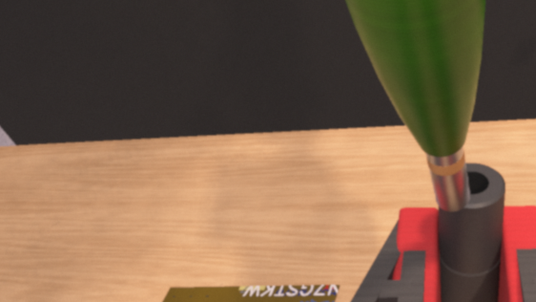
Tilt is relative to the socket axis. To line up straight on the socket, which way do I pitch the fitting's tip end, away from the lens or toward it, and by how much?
Toward the lens, 14°

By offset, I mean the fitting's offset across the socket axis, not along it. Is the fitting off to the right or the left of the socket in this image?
The left

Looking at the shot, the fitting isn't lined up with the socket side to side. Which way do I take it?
Right

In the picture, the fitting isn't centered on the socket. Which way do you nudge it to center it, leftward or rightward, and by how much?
Rightward, 2.5 mm

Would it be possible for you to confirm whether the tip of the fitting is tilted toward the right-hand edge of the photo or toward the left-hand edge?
It is tilted toward the right-hand edge.

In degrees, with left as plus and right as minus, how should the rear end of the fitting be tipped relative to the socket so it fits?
-5°

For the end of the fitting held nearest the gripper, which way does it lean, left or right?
left

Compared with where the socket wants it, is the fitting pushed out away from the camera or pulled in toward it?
Pulled in

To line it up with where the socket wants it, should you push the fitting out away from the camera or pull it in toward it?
Push out

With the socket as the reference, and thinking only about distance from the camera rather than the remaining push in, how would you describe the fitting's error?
Closer to the camera than the target
